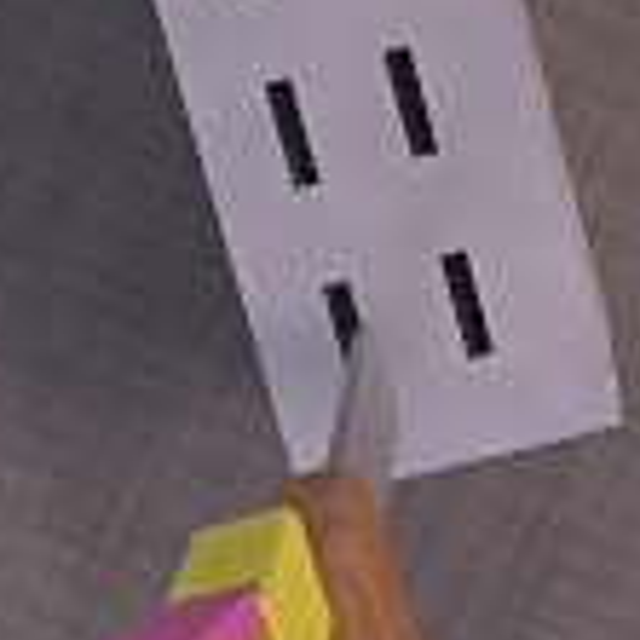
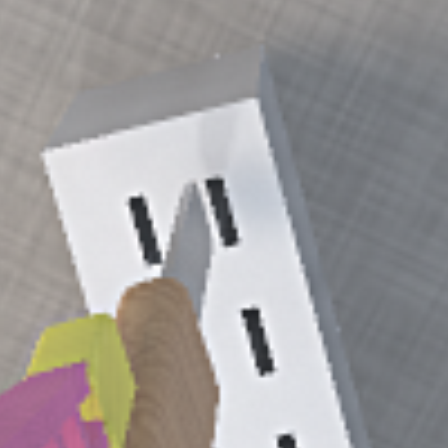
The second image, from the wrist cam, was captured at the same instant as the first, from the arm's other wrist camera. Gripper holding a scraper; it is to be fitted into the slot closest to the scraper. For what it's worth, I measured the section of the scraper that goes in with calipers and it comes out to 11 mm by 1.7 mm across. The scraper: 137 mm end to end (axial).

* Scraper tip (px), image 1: [380, 359]
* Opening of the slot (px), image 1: [349, 335]
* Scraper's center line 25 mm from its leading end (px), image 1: [368, 425]
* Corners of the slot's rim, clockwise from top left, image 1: [322, 286], [348, 280], [377, 383], [351, 389]
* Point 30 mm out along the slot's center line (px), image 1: [332, 412]
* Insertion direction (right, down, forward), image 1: [0.07, -0.23, 0.97]
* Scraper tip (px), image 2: [200, 204]
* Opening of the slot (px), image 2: [222, 212]
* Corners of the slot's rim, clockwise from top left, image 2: [204, 180], [221, 175], [240, 244], [223, 248]
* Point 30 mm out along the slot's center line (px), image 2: [213, 266]
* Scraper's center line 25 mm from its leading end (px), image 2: [191, 249]
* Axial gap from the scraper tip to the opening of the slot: 2.7 mm
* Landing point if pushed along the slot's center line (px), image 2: [201, 200]
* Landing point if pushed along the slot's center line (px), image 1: [381, 352]
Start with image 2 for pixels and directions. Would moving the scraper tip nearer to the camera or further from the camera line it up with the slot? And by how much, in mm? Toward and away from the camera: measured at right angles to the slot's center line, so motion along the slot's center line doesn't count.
1.4 mm further
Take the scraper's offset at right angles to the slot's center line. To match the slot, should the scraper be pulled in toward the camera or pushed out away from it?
Pushed out
